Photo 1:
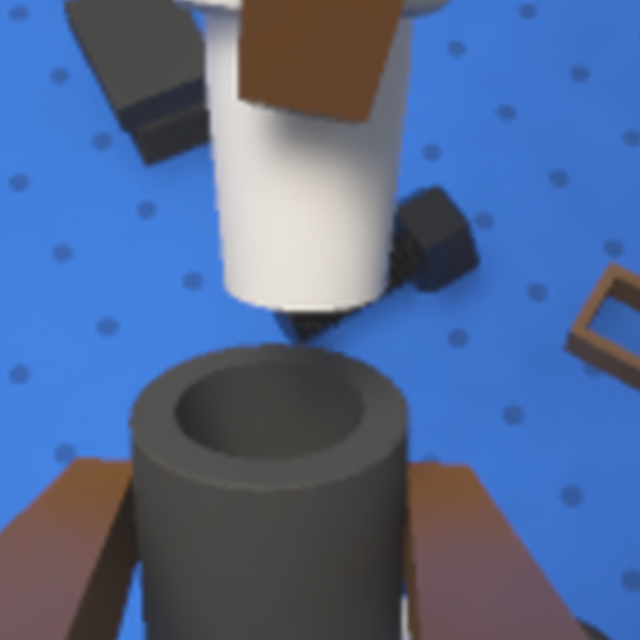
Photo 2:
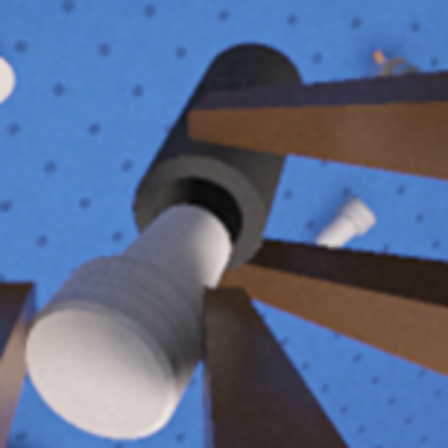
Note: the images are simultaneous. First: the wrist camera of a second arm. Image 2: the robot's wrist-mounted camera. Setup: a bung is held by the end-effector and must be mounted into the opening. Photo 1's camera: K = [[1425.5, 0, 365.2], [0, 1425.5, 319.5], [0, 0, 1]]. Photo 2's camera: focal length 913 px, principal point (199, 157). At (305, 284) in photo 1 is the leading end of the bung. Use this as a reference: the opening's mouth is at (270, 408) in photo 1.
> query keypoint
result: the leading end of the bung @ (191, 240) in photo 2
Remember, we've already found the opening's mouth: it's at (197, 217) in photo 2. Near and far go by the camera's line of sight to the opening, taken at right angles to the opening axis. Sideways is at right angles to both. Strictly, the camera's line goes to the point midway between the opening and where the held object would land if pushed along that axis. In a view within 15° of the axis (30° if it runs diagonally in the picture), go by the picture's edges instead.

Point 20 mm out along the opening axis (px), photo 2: (172, 273)
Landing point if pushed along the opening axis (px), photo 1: (306, 420)
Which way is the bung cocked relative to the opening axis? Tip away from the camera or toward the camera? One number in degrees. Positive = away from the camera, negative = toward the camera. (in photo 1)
-8
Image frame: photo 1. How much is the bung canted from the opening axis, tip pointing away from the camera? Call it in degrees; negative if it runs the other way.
-8
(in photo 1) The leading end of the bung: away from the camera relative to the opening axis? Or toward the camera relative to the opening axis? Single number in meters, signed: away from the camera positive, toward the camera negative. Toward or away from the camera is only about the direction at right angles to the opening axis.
-0.0023
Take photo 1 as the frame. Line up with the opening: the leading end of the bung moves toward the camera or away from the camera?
Away
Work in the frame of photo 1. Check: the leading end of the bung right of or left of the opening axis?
Right
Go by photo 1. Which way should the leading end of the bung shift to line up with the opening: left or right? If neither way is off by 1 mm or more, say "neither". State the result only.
Left
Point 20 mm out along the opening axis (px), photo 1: (266, 215)
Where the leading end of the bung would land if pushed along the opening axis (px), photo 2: (208, 202)
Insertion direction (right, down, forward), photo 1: [-0.02, 0.89, 0.46]
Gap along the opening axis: 0.0143 m
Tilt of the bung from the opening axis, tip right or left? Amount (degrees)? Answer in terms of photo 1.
1 degree left
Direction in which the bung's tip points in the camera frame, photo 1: [-0.03, 0.94, 0.34]
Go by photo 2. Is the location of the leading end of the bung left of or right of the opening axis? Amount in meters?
0.0007 m right
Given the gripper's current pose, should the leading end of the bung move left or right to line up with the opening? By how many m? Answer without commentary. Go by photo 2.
0.0007 m left
